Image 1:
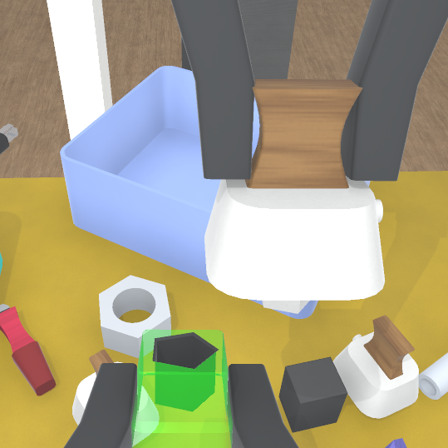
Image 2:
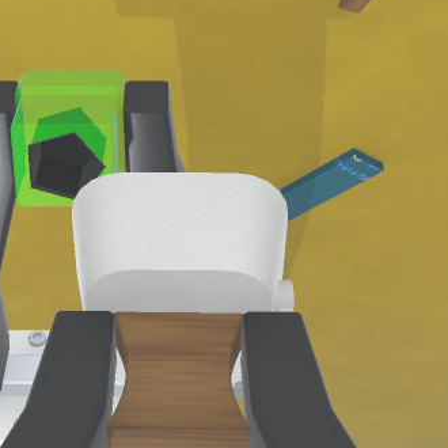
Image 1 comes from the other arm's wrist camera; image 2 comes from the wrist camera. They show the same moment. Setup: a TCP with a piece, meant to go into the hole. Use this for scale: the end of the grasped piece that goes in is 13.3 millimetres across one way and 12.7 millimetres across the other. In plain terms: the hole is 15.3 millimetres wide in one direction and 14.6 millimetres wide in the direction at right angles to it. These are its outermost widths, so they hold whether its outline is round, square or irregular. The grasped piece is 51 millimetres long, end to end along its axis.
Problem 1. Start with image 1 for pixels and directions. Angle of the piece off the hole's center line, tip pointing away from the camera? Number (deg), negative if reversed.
9.1
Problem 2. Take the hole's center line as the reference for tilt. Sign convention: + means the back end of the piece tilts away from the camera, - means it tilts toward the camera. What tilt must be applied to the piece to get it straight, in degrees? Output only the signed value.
+9.1
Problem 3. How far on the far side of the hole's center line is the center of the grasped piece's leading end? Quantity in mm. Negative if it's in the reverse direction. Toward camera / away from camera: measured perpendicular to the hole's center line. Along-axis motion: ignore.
3.2
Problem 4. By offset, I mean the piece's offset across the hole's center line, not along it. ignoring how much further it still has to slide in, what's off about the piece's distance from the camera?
it's too far
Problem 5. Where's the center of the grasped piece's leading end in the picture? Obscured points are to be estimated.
(284,297)
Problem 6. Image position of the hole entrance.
(182,349)
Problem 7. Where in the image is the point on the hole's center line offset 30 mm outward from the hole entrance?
(184,231)
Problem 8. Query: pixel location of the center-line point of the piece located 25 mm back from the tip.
(293,202)
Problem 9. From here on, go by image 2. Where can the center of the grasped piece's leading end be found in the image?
(179,201)
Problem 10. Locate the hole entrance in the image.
(63,166)
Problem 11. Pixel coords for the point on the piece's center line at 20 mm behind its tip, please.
(179,281)
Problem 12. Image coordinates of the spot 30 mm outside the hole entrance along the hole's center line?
(43,258)
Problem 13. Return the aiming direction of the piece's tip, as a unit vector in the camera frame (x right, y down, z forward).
[0.02, -0.55, 0.84]
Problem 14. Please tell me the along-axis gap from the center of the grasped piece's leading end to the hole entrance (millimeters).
13.5
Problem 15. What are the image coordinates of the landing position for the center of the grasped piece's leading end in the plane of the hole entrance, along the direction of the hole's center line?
(179,163)
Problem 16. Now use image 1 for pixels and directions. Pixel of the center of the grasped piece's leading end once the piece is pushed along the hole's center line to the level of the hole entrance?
(281,348)
